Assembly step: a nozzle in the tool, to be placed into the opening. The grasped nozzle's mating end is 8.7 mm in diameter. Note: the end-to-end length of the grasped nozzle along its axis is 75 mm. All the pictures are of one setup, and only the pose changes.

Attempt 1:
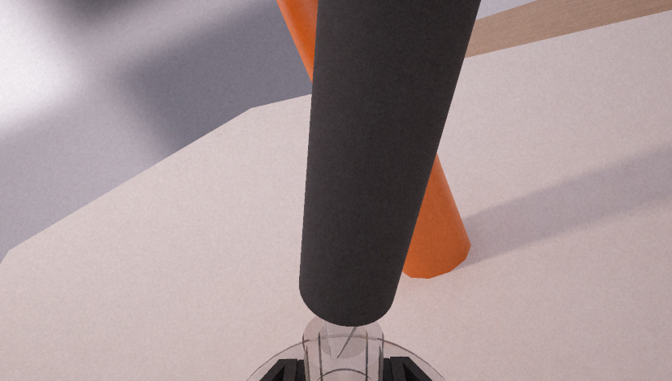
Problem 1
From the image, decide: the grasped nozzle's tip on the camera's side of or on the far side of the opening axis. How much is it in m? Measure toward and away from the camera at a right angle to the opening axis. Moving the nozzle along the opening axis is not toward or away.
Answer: camera's side, 0.0042 m
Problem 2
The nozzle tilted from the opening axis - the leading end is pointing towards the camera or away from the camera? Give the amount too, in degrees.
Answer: away, 8.3°
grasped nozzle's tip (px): (334, 354)
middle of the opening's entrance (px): (343, 337)

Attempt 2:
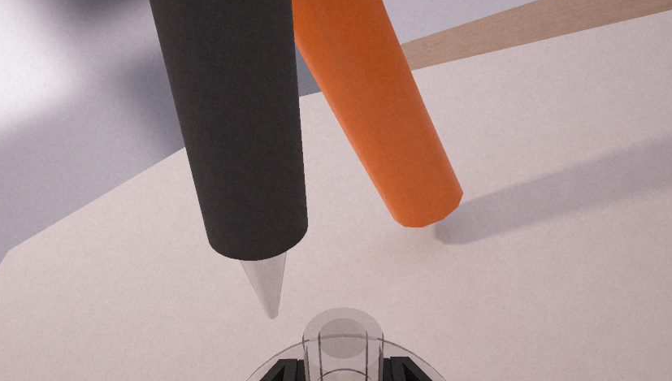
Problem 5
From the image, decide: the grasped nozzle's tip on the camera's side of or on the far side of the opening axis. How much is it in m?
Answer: camera's side, 0.0018 m
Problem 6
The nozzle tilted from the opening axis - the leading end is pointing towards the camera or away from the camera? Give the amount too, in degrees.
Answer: away, 3.7°
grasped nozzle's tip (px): (272, 314)
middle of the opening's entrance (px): (343, 337)

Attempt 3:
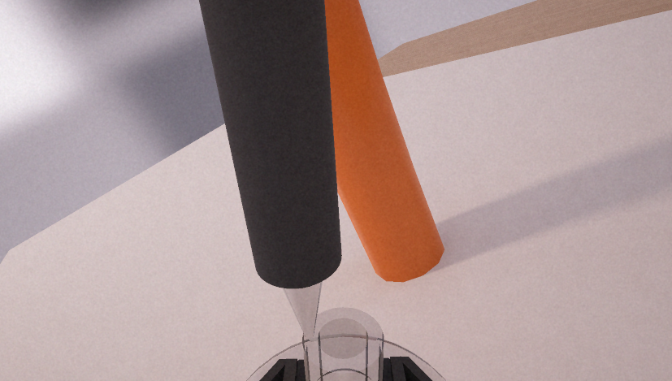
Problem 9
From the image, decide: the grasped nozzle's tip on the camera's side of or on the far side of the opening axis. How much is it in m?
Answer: far side, 0.0010 m
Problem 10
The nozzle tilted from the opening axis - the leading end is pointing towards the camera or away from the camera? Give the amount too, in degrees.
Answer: away, 1.8°
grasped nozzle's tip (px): (309, 334)
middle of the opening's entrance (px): (343, 337)

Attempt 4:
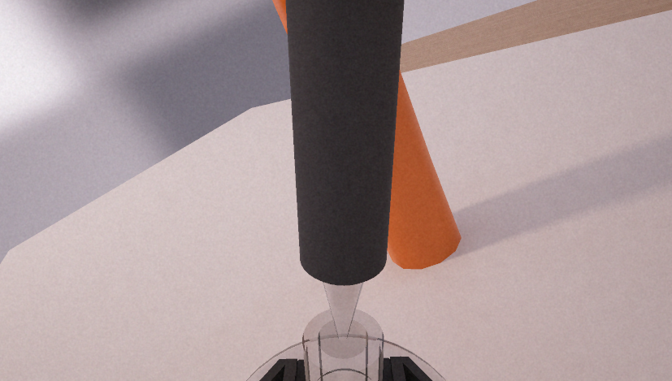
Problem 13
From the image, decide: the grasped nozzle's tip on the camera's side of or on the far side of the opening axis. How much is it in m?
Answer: 0.0000 m
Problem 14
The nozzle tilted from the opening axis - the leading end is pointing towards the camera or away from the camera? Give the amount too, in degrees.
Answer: towards, 0.7°
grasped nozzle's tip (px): (342, 336)
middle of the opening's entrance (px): (343, 337)

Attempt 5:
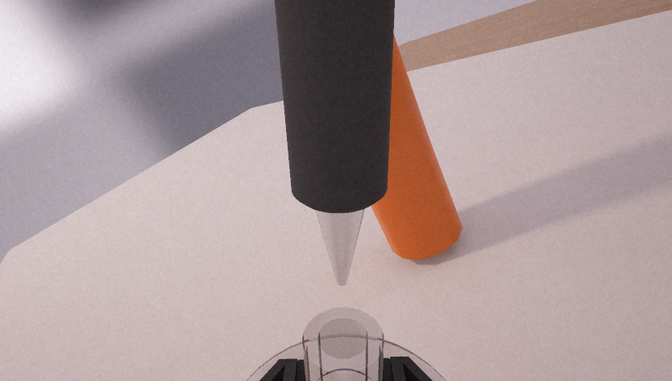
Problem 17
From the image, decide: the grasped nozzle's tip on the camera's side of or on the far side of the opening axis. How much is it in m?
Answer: 0.0000 m
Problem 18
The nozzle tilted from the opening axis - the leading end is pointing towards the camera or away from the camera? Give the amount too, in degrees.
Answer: 0.0°
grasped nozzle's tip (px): (341, 282)
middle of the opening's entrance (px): (343, 337)

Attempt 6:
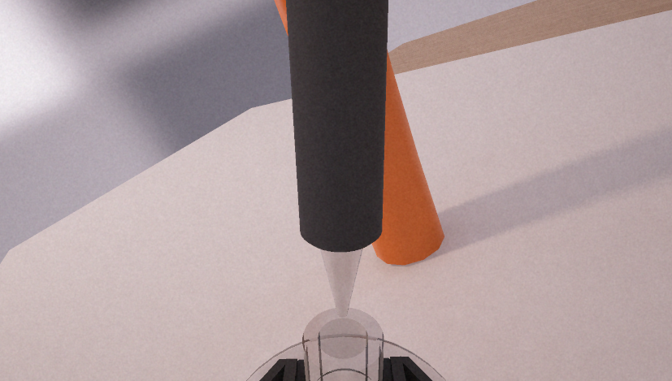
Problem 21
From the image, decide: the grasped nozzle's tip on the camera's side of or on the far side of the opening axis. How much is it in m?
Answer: far side, 0.0034 m
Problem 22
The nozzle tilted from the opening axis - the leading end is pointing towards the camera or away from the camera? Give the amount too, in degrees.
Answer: towards, 5.5°
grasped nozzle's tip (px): (342, 314)
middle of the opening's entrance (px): (343, 337)

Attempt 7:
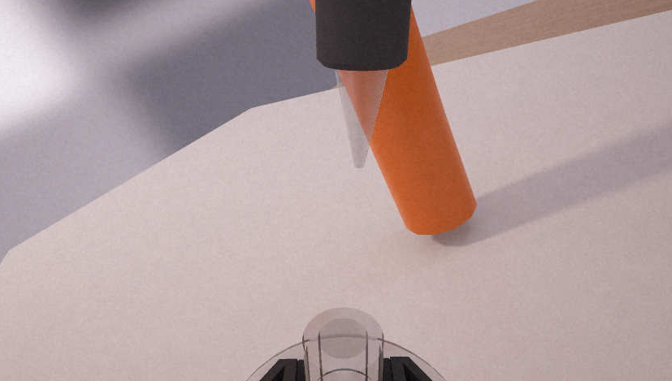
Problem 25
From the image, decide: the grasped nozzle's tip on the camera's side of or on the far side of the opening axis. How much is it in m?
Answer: far side, 0.0118 m
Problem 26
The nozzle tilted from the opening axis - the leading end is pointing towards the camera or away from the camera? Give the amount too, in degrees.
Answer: towards, 1.9°
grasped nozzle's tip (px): (359, 166)
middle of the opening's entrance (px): (343, 337)

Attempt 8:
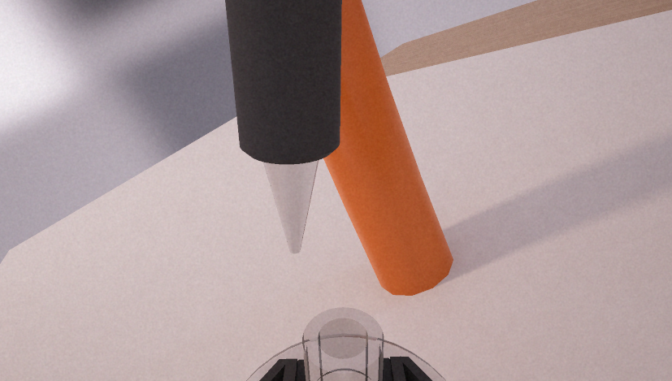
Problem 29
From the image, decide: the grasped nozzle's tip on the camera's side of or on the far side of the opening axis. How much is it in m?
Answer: far side, 0.0007 m
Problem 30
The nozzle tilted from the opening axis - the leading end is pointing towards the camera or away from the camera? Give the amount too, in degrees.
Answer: towards, 2.6°
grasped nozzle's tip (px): (294, 250)
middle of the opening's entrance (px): (343, 337)
